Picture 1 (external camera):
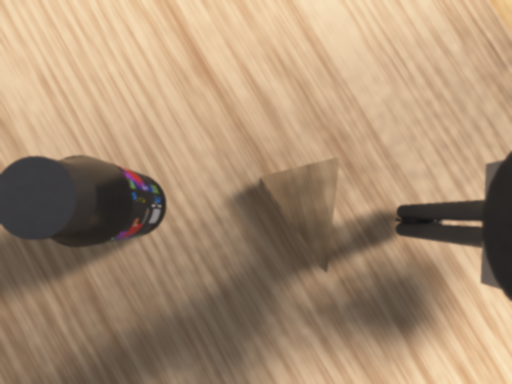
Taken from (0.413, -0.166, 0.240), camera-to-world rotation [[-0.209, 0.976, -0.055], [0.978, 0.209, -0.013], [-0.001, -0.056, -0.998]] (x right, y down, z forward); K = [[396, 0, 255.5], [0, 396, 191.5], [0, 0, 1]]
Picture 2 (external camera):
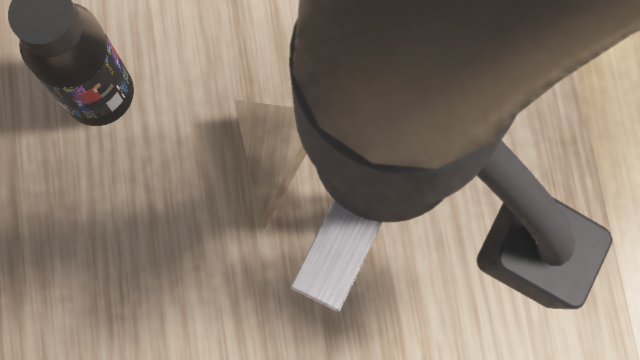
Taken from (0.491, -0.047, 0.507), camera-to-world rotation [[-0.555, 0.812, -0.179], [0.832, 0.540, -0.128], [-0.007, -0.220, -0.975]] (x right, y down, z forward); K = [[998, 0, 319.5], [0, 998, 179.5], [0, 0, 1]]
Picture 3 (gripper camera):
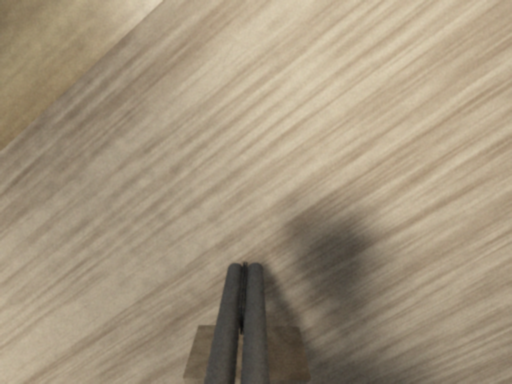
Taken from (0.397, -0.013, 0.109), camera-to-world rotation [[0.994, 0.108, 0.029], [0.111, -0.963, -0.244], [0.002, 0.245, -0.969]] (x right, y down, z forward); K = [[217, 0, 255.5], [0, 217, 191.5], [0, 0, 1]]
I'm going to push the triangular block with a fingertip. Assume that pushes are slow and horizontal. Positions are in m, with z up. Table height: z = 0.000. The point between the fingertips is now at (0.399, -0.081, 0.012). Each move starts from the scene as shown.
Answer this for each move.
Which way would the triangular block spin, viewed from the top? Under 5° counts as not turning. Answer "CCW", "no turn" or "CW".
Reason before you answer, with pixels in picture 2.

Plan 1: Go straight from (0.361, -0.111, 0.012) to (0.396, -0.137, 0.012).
Center of mass: (273, 150)
Path: (364, 118) to (283, 146)
Looking along the push, its line passes 0.001 m right of the center of mass.
The fingertip meets that side 48° from head-on, so it slides along it, and the force ends up right of the center of mass.
That turns it counterclockwise.
Answer: CCW

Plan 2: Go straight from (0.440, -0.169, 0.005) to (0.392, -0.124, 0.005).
Center of mass: (273, 150)
Path: (184, 185) to (309, 156)
Looking along the push, its line passes 0.005 m right of the center of mass.
Pushing on the right turns it counterclockwise.
Answer: CCW

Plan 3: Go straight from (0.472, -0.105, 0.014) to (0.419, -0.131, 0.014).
Center of mass: (273, 150)
Path: (250, 304) to (267, 188)
The line of the push goes through the center of mass.
That leaves almost no lever to turn it.
Answer: no turn
